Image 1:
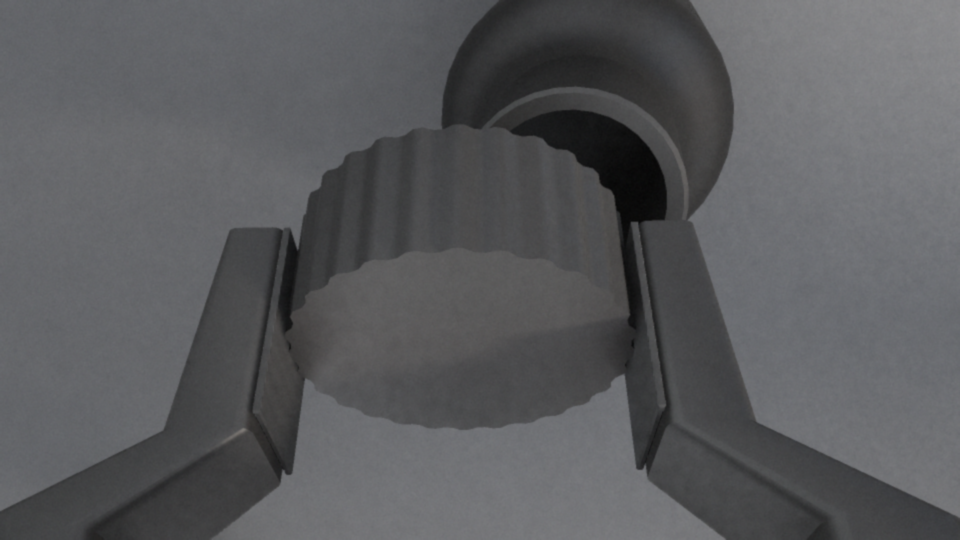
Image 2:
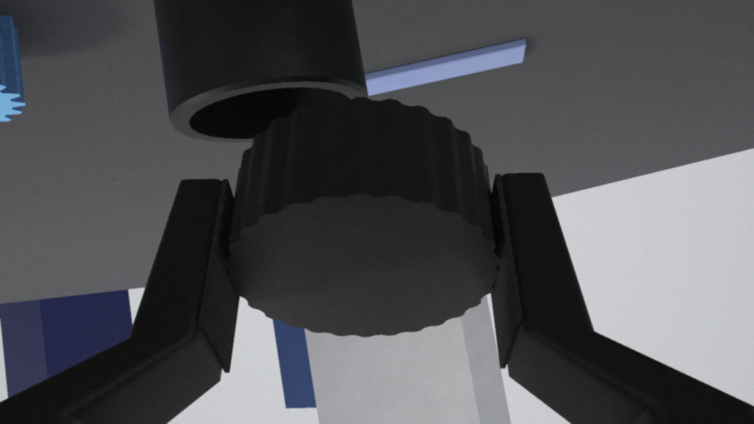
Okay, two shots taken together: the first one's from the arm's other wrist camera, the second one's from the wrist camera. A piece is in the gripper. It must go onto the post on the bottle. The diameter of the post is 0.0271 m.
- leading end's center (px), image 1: (462, 239)
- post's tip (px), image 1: (570, 203)
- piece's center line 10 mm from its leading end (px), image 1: (461, 318)
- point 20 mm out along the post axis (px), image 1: (558, 274)
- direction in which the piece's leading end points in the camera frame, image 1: [-0.01, -0.81, 0.59]
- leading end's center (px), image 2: (363, 187)
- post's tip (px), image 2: (272, 115)
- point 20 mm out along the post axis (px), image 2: (294, 259)
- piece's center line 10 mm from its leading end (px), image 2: (363, 249)
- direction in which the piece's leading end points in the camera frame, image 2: [-0.01, -0.81, 0.59]
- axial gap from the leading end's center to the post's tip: 12 mm
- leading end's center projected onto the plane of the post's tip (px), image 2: (349, 102)
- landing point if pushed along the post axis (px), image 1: (479, 201)

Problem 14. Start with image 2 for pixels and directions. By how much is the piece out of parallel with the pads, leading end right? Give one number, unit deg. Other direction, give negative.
0

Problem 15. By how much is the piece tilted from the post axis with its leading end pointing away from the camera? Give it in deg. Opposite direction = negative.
29

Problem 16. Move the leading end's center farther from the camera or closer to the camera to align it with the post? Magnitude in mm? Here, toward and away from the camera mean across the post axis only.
farther, 1 mm

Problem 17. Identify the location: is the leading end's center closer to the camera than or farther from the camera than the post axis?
closer

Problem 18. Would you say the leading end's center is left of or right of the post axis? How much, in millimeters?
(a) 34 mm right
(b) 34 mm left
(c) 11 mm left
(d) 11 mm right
d

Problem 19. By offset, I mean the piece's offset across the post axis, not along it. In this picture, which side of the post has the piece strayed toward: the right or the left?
It has strayed toward the right.

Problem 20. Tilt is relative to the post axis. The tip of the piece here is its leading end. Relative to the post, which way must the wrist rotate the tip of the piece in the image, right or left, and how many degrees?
Left, 10 degrees
